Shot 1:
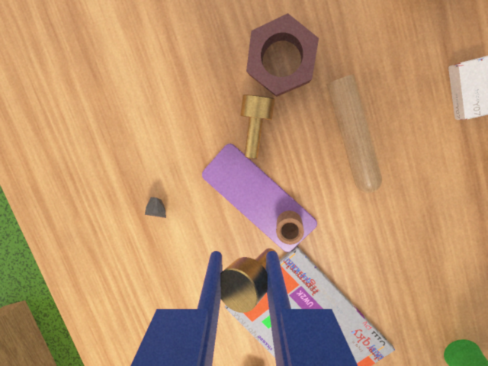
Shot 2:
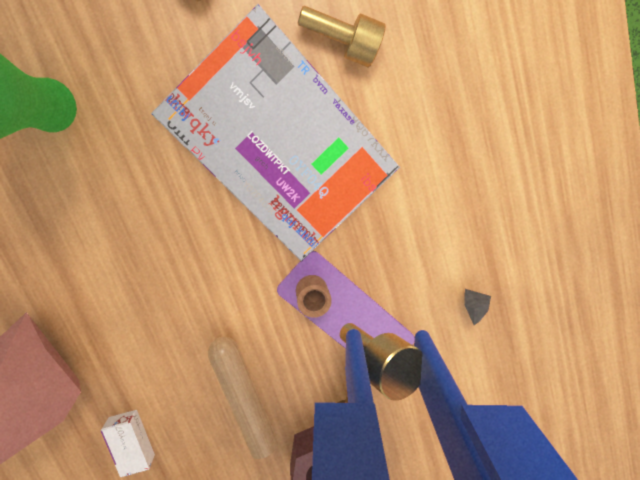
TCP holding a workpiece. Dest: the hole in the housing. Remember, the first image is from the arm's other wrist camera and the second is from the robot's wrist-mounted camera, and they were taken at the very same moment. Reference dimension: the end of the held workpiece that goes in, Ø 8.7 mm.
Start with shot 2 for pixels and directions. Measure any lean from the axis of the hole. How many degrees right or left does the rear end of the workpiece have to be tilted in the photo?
20° left.

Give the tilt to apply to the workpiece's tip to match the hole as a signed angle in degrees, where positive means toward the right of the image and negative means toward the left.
+20°

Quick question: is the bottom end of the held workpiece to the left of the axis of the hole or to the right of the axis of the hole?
right

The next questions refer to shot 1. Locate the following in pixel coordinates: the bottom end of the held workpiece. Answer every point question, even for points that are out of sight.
[271, 255]

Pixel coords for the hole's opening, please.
[290, 231]

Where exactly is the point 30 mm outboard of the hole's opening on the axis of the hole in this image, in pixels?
[291, 250]

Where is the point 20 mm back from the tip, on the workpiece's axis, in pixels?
[254, 272]

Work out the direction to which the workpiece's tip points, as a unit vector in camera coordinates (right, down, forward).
[0.46, -0.20, 0.87]

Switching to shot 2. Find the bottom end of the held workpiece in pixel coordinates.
[347, 331]

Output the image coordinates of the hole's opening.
[314, 301]

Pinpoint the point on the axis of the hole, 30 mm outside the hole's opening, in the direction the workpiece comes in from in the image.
[320, 326]

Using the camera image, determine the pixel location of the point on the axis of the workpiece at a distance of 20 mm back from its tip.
[373, 351]

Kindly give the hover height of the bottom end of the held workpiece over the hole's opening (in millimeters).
37.0 mm

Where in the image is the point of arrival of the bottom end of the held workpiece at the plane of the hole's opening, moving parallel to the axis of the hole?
[335, 300]

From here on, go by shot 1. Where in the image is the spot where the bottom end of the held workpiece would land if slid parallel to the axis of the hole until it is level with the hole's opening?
[273, 231]

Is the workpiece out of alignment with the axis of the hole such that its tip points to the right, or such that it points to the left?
right

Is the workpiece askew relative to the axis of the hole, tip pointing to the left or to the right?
right
